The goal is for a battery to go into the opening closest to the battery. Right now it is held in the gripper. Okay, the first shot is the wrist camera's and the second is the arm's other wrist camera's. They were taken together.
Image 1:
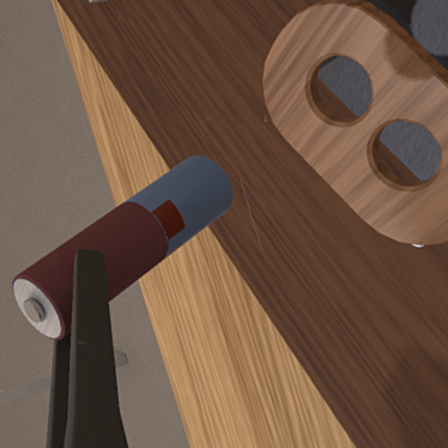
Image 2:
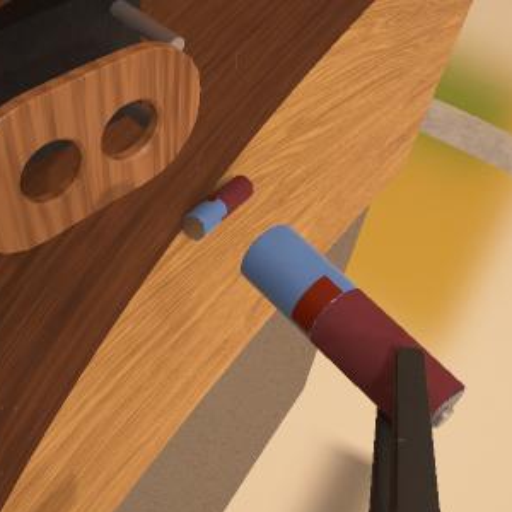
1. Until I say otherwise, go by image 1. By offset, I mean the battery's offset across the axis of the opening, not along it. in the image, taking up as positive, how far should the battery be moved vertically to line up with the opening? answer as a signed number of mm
+1.6 mm

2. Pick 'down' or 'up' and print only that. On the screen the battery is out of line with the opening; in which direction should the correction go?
up

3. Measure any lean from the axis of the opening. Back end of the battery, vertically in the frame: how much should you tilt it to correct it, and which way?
2.1°, up
